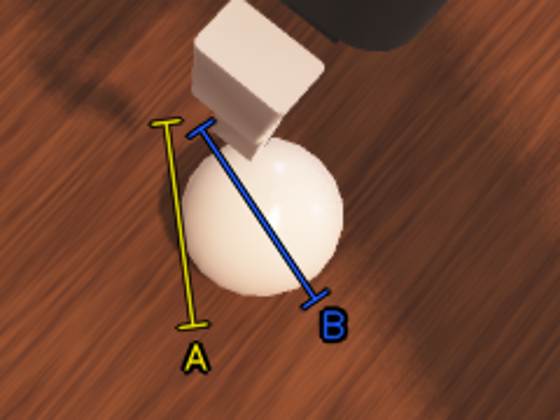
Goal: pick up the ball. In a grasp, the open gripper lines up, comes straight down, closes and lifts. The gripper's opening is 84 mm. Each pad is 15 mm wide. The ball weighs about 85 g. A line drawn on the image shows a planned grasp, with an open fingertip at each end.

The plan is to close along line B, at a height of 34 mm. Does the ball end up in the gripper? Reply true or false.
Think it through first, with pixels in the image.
Open fingertips: (200, 128) and (315, 299)
Way in: clear.
The fingers overlap it by 31 mm from their tips.
Width at the pads: 64 mm
Once gripped, the pads press on it about 10° from head-on.
Weight: about 85 g
Center of mass: (259, 216), 1 mm horizontally from the middle of where it's gripped
The pads can hold that.
Answer: true
